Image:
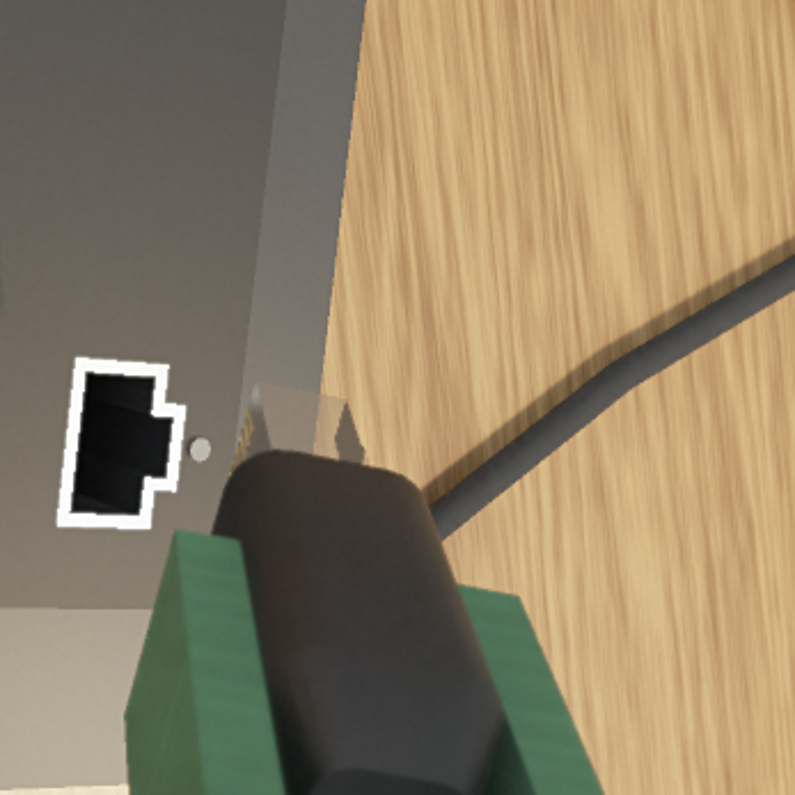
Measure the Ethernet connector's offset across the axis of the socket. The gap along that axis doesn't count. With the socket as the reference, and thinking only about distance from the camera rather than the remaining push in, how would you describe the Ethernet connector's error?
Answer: Closer to the camera than the target

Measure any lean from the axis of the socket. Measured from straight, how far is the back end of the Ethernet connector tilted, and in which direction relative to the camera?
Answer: 22°, toward the camera

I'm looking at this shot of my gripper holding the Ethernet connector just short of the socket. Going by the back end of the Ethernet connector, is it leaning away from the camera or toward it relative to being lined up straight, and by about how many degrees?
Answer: Toward the camera, 22°

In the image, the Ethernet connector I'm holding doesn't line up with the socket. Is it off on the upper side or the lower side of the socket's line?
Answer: upper

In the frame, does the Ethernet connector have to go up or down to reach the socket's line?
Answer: It has to go down in the frame.

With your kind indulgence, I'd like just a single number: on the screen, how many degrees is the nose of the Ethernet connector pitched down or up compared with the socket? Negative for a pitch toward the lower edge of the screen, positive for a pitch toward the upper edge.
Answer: +25°

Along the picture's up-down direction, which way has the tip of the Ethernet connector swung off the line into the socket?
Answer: Upward
